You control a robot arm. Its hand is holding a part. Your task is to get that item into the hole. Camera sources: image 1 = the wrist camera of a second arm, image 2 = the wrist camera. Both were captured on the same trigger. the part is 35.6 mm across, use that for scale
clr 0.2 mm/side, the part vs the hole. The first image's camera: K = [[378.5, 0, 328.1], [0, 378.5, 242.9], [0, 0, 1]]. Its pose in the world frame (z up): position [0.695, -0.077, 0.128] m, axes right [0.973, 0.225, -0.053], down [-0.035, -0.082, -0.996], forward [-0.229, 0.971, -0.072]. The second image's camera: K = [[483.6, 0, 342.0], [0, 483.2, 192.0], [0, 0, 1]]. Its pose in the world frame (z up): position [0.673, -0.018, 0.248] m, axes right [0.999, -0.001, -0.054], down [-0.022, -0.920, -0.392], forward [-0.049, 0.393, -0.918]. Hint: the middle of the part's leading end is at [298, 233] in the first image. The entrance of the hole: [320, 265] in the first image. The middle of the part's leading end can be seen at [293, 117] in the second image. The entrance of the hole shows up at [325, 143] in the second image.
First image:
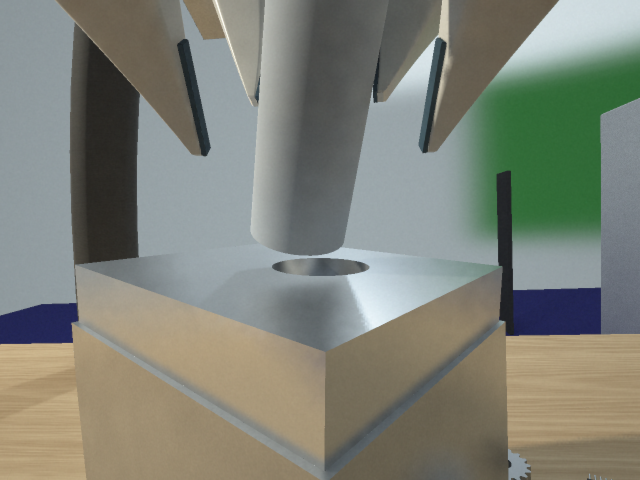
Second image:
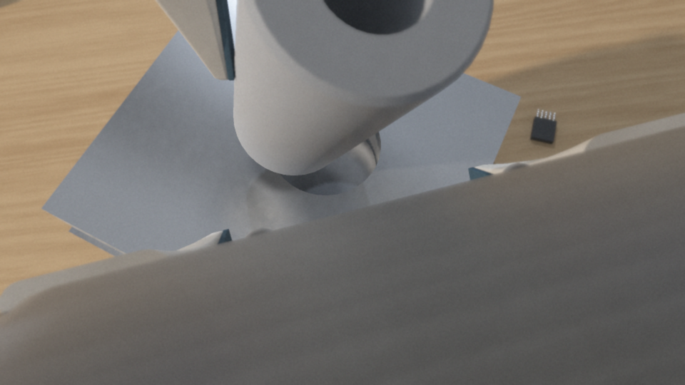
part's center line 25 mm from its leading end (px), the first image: [306, 169]
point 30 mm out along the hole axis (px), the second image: [324, 92]
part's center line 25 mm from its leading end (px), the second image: [305, 95]
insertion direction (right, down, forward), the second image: [-0.02, 0.36, 0.93]
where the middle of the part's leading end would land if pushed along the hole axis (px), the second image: [295, 135]
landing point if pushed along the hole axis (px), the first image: [298, 263]

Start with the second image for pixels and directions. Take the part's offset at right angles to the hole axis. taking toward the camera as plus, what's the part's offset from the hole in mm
-3.9 mm

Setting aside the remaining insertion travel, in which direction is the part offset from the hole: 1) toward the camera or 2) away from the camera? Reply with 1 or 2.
2

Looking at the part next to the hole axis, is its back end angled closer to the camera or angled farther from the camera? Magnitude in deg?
18° closer

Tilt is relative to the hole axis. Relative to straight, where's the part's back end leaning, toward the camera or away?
It's leaning toward the camera.

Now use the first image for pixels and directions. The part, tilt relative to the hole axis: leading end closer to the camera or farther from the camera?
farther
